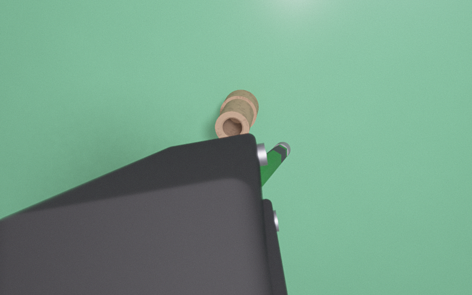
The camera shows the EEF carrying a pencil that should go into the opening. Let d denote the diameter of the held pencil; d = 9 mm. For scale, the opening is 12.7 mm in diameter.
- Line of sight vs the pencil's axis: 9°
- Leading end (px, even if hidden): [282, 149]
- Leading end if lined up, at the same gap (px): [226, 141]

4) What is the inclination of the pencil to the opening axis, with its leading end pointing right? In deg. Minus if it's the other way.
8

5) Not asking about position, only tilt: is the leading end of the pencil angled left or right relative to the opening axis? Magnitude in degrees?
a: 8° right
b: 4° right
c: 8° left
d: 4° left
a
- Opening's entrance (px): [232, 128]

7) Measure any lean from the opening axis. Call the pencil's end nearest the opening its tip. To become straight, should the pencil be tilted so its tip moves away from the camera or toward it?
It should be tilted so its tip moves toward the camera.

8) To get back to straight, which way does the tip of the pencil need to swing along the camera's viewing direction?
Toward the camera
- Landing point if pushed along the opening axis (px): [284, 135]
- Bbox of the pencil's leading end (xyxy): [276, 143, 288, 155]
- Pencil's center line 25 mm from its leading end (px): [277, 154]
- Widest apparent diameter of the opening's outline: 20 px
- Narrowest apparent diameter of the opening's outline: 19 px
